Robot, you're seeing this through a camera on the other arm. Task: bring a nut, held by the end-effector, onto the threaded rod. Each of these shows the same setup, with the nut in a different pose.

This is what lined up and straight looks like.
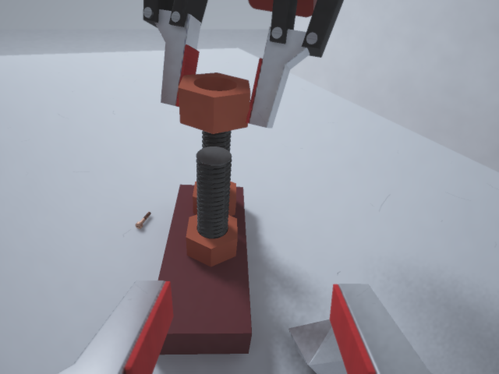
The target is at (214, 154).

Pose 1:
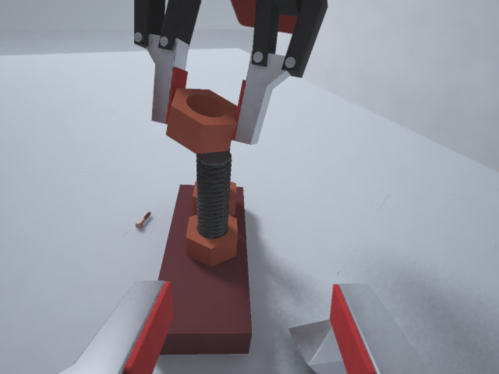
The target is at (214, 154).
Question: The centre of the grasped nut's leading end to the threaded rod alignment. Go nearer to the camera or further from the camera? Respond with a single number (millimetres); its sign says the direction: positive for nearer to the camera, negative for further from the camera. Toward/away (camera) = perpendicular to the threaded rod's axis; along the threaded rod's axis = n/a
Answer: 4.5

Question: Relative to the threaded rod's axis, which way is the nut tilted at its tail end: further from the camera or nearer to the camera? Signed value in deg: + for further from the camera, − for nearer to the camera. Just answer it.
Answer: -7

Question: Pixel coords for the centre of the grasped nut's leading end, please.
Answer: (199, 133)

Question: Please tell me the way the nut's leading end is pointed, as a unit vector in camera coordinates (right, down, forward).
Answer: [-0.32, 0.70, 0.63]

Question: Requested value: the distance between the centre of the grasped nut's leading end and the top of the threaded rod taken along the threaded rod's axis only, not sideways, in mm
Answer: 10.0 mm

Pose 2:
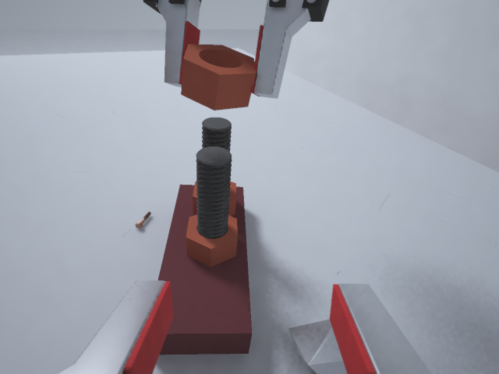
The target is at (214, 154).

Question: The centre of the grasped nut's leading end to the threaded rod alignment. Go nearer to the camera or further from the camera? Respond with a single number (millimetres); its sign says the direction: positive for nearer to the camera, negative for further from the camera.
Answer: 6.4

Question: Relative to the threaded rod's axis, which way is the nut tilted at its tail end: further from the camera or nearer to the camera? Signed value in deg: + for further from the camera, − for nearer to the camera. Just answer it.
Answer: -7

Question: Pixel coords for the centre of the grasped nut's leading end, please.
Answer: (215, 92)

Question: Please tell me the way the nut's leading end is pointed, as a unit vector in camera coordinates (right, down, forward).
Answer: [-0.22, 0.72, 0.66]

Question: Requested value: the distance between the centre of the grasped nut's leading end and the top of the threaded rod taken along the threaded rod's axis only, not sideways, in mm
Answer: 31.8 mm

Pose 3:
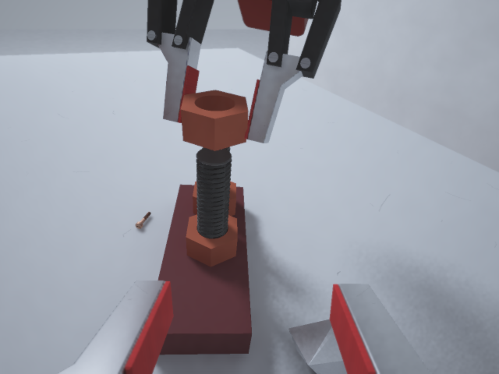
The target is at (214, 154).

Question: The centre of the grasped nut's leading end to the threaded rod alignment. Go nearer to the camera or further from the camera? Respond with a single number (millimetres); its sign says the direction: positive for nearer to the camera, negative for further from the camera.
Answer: 4.2

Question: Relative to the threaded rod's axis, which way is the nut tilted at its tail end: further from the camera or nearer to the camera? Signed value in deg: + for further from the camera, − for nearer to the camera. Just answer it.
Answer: -1

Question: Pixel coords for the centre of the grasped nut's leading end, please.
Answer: (215, 133)

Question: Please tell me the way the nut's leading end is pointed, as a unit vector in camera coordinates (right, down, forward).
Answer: [-0.07, 0.79, 0.61]

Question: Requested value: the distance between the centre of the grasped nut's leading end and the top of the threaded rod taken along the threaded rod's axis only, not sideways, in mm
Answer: 10.5 mm

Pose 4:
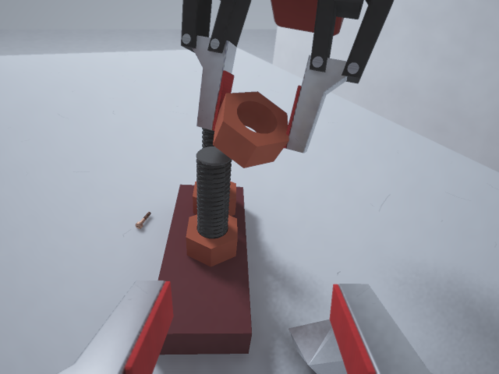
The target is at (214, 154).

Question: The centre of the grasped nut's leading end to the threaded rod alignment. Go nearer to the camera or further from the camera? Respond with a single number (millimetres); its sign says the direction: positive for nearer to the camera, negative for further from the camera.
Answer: -4.6

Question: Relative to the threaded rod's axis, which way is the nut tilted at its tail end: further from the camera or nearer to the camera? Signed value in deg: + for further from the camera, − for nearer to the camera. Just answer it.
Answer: -20

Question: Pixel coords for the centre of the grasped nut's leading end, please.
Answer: (244, 140)

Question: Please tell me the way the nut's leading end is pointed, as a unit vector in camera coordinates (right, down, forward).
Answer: [-0.36, 0.52, 0.78]

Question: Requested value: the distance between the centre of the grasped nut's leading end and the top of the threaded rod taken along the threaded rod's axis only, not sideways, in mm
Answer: 12.2 mm

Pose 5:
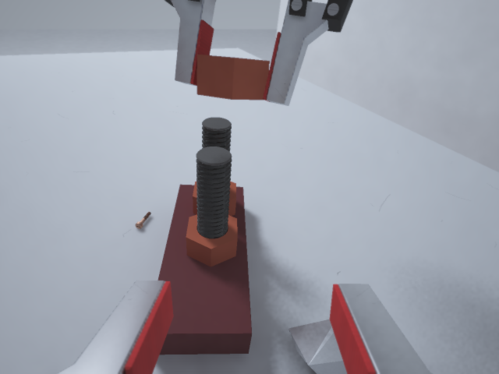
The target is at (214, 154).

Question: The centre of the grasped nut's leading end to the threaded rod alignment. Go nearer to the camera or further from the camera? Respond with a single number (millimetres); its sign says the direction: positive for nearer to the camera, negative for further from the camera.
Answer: 3.2

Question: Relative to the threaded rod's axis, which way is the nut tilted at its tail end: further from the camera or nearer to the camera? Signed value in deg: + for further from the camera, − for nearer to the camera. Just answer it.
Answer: 13

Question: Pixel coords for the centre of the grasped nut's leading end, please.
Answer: (231, 95)

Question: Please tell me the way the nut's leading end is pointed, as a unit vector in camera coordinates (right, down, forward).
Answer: [-0.08, 0.92, 0.38]

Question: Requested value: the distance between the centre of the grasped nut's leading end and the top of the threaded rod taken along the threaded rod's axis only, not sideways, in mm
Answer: 32.1 mm

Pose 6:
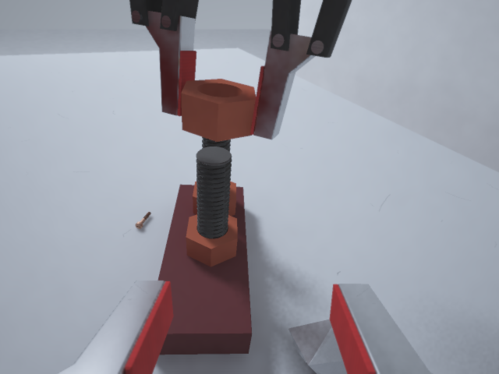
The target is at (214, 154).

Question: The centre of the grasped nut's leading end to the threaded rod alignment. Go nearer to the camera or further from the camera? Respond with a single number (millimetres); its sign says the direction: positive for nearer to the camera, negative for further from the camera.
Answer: -7.4

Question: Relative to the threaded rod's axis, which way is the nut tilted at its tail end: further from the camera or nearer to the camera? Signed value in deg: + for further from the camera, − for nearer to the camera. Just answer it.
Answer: 2

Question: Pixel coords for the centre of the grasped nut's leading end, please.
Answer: (218, 125)

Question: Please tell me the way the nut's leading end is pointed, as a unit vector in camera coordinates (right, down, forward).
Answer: [-0.10, 0.82, 0.56]

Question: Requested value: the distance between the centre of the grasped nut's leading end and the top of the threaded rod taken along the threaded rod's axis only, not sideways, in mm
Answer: 20.8 mm
